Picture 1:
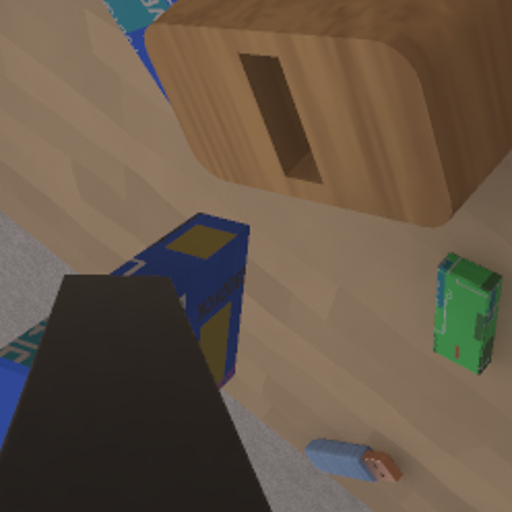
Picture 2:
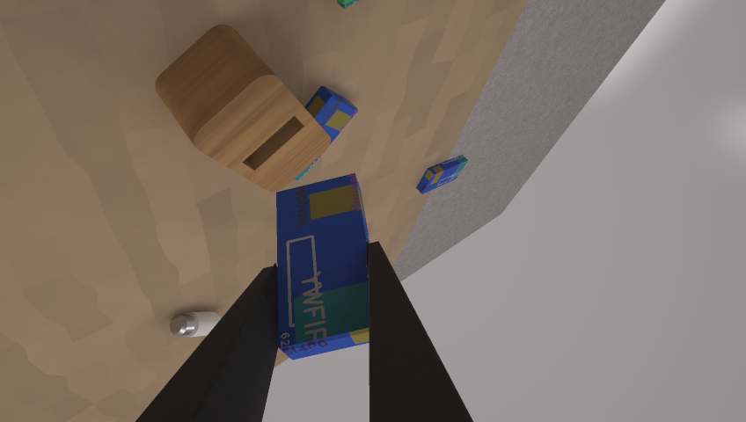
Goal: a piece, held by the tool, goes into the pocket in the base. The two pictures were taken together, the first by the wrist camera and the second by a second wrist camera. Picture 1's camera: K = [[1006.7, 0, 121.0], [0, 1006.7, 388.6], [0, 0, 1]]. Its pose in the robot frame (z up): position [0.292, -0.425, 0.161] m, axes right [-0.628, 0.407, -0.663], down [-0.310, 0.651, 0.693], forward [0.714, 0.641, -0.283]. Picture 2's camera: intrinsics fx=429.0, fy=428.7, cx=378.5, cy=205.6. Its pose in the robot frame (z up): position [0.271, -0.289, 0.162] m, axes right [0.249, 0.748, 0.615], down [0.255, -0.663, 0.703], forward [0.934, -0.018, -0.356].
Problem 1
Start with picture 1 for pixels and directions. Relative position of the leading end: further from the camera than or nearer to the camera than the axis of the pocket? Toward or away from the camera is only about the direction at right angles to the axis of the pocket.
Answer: nearer

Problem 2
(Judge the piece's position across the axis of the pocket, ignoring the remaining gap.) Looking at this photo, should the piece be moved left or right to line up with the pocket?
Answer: It should be moved left.

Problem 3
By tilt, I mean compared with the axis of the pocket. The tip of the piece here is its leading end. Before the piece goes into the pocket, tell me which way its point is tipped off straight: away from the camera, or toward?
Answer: Away

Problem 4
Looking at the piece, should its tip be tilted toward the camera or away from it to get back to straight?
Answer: toward

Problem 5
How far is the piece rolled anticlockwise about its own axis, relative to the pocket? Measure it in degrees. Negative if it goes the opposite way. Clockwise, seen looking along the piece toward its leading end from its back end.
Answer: -13

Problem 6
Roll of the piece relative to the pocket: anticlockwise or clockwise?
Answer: clockwise
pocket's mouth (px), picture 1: x=281, y=120
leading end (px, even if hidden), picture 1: x=219, y=294
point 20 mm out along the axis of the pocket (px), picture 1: x=223, y=179
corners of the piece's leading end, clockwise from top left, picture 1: x=205, y=216, x=247, y=227, x=232, y=366, x=194, y=354
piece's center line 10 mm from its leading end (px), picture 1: x=195, y=314
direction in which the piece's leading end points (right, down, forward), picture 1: [0.52, -0.45, 0.73]
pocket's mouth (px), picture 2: x=274, y=143
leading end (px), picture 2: x=319, y=189
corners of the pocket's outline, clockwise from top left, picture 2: x=242, y=162, x=294, y=115, x=304, y=126, x=254, y=170
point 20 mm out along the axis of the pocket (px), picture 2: x=296, y=172
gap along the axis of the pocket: 44.1 mm
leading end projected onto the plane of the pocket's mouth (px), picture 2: x=262, y=119
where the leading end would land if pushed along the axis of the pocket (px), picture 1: x=355, y=151

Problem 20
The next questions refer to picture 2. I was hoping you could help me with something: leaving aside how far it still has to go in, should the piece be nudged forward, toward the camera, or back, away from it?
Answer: back

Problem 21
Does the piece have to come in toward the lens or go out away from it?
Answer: out
